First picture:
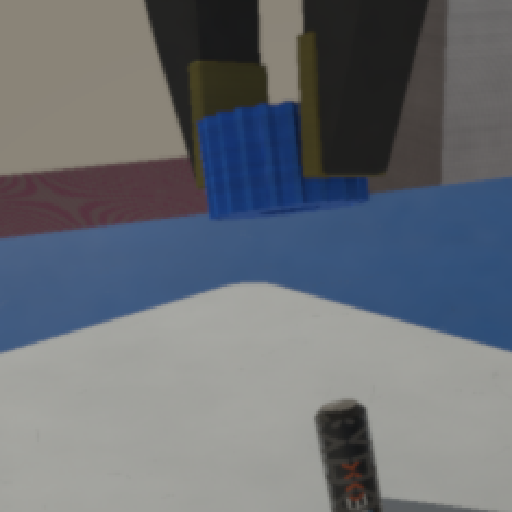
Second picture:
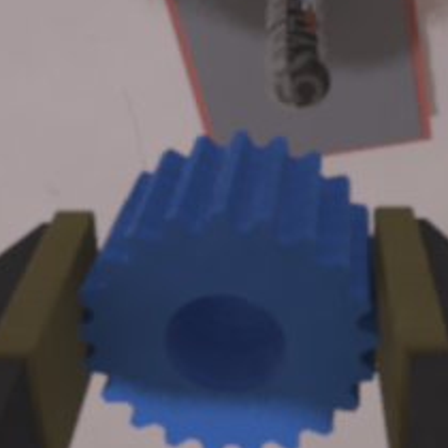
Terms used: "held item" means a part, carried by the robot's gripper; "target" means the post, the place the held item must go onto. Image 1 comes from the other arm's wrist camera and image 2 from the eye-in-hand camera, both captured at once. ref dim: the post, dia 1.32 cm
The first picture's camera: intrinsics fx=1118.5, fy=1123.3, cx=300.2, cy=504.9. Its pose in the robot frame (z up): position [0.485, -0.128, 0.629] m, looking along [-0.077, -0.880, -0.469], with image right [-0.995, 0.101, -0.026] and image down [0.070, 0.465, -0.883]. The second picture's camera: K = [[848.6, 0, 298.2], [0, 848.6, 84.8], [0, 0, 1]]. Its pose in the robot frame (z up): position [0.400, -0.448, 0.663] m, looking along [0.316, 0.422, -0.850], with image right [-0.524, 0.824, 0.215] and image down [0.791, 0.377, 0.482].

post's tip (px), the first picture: [338, 405]
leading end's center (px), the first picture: [289, 210]
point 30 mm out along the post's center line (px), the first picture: [317, 282]
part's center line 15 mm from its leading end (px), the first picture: [282, 144]
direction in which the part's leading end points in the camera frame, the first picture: [0.11, 0.97, 0.20]
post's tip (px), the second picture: [297, 88]
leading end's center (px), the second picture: [246, 245]
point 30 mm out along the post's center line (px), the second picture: [299, 184]
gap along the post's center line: 46.7 mm
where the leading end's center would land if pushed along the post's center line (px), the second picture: [256, 80]
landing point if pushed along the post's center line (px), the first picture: [323, 399]
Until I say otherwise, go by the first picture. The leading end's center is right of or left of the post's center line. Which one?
left
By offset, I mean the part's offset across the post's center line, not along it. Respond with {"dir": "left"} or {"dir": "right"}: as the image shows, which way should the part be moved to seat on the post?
{"dir": "right"}
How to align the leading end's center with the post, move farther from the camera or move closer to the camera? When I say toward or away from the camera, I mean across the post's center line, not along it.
closer
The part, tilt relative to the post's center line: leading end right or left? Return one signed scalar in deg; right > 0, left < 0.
-4
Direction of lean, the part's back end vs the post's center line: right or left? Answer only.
right
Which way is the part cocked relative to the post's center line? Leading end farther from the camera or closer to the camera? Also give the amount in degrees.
9 deg closer
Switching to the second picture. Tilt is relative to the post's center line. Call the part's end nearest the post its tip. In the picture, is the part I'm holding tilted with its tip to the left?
No
